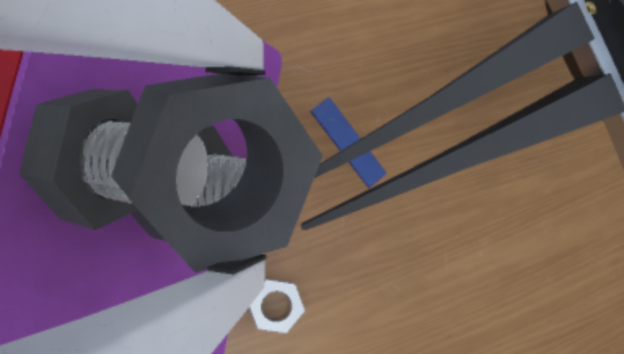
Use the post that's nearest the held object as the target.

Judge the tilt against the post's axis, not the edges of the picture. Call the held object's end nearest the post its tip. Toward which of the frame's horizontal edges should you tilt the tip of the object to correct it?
Toward the bottom edge
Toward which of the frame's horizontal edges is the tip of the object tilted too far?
Toward the top edge
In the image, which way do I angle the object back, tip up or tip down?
Tip down
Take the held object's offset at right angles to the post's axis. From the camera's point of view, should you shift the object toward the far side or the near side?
The far side
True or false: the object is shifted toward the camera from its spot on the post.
True
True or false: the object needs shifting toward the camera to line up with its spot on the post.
False
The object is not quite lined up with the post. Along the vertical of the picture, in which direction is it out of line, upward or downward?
Upward
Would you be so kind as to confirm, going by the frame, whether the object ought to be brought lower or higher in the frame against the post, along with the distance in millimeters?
Lower, 4 mm
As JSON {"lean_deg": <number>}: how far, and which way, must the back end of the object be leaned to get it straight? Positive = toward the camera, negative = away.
{"lean_deg": -26.1}
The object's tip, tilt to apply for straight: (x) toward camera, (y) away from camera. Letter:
x
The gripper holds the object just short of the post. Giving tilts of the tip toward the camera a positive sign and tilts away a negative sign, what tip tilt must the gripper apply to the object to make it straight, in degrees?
+26.1°
